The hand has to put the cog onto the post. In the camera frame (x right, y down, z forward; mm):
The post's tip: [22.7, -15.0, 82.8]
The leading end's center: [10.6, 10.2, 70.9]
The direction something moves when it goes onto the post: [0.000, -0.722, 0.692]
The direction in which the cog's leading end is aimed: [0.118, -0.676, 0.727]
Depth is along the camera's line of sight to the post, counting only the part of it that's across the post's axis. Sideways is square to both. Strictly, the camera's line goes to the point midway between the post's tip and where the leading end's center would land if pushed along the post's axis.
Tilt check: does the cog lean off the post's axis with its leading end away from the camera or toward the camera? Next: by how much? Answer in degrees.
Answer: away, 5 deg
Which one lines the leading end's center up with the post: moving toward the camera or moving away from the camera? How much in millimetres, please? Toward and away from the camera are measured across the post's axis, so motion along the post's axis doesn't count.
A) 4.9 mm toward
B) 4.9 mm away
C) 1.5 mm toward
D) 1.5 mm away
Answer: A
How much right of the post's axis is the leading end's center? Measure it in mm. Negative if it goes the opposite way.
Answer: -14.2
